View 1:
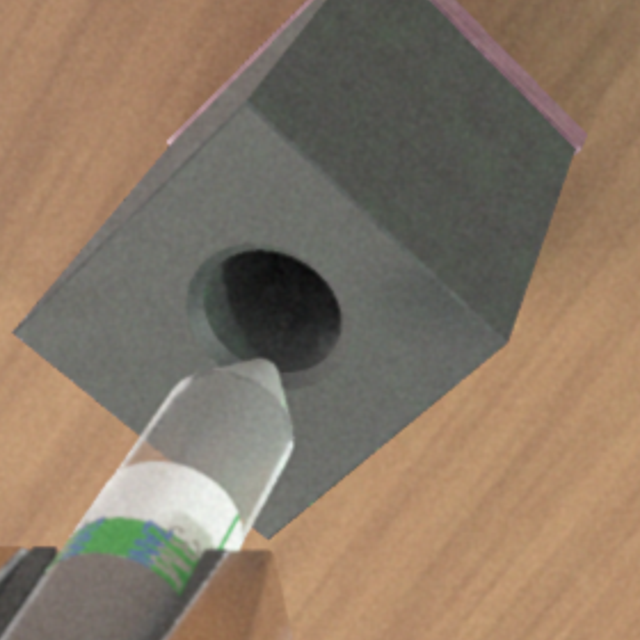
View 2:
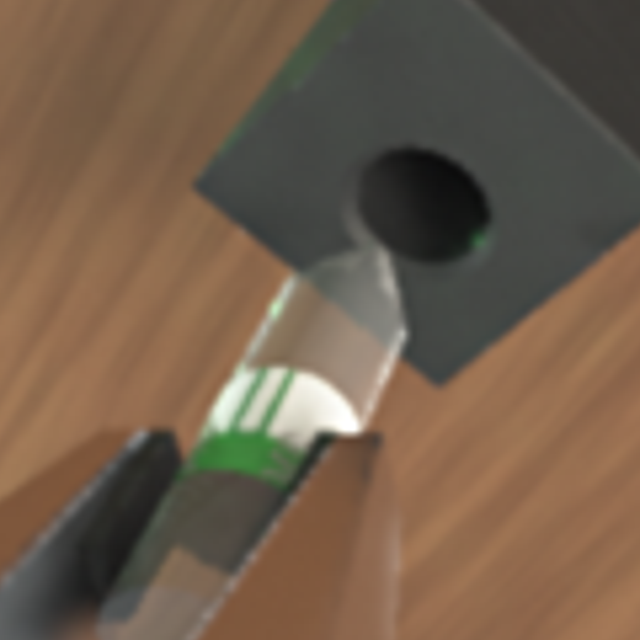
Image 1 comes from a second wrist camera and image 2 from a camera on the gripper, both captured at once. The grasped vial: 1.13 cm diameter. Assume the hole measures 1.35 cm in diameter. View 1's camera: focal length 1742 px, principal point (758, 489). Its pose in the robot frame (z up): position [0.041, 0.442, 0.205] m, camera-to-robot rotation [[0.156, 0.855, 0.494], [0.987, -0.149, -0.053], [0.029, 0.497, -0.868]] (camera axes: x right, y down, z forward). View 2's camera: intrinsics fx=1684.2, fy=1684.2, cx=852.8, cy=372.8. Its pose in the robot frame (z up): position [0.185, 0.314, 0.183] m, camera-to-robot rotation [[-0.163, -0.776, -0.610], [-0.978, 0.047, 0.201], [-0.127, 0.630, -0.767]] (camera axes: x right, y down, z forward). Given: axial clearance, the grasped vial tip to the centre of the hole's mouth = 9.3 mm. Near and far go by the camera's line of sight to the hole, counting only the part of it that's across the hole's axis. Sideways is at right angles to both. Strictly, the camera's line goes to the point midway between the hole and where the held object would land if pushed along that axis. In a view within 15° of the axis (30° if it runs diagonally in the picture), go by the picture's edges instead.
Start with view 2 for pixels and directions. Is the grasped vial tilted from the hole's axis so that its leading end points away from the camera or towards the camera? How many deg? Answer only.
Towards, 1°
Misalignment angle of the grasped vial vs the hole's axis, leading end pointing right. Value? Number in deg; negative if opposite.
-1
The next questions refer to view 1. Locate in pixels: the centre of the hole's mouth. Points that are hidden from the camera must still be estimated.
(269, 318)
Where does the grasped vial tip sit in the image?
(262, 372)
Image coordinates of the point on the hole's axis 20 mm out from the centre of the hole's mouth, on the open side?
(204, 427)
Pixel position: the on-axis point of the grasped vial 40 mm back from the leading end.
(102, 633)
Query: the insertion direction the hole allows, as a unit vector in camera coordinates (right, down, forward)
[0.05, -0.56, 0.83]
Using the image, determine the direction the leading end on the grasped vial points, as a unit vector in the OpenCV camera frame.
[0.05, -0.53, 0.85]
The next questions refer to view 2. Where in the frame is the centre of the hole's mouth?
(419, 213)
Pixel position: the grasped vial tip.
(373, 256)
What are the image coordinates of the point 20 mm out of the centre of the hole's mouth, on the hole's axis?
(362, 324)
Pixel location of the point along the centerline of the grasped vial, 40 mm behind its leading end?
(228, 543)
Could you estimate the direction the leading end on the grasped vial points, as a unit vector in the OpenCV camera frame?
[0.05, -0.60, 0.80]
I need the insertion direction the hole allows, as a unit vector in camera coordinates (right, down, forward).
[0.05, -0.58, 0.81]
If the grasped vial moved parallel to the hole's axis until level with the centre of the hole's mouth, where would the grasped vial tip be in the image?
(399, 207)
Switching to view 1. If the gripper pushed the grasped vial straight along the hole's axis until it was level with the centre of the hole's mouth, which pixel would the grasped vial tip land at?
(290, 324)
